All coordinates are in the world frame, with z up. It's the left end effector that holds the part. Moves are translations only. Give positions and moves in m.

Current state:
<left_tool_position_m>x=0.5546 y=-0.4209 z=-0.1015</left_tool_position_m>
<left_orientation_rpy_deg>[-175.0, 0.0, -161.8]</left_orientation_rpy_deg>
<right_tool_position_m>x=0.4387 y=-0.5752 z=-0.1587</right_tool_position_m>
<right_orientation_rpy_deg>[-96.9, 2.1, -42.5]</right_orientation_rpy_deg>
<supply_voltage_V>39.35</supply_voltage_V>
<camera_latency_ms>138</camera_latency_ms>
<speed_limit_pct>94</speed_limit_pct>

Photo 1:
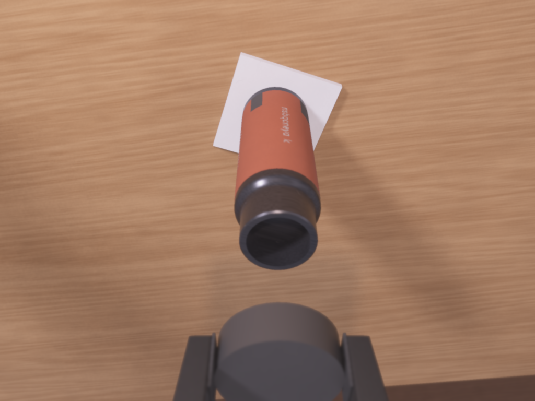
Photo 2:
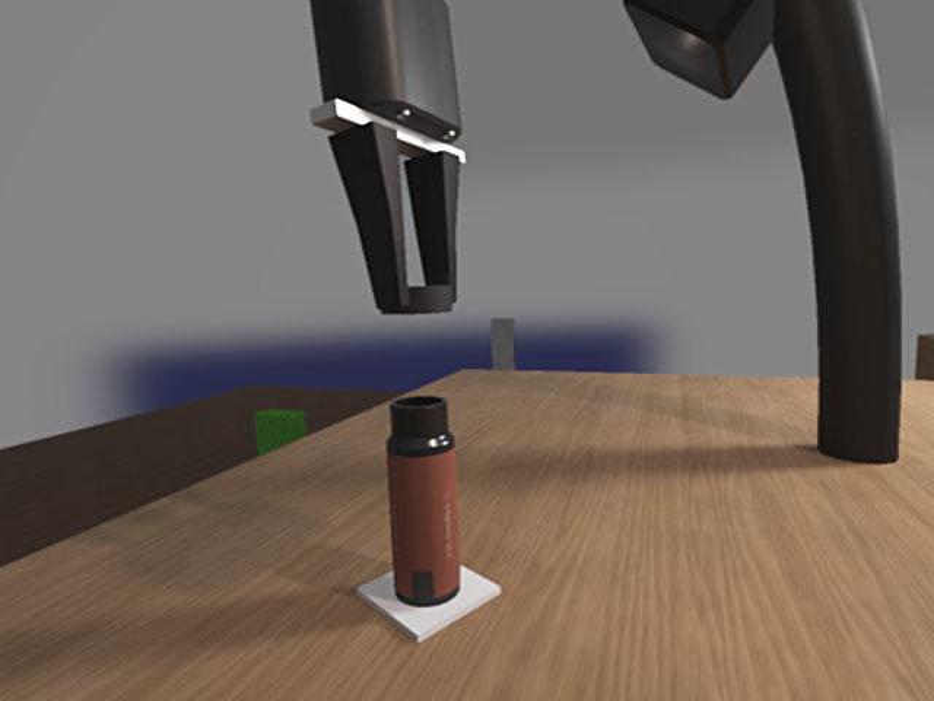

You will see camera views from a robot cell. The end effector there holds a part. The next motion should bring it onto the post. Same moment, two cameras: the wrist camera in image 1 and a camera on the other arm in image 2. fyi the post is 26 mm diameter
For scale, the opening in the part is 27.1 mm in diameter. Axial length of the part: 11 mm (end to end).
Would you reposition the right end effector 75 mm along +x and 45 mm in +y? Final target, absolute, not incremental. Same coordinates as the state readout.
x=0.5137 y=-0.5302 z=-0.1587
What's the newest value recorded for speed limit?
94%
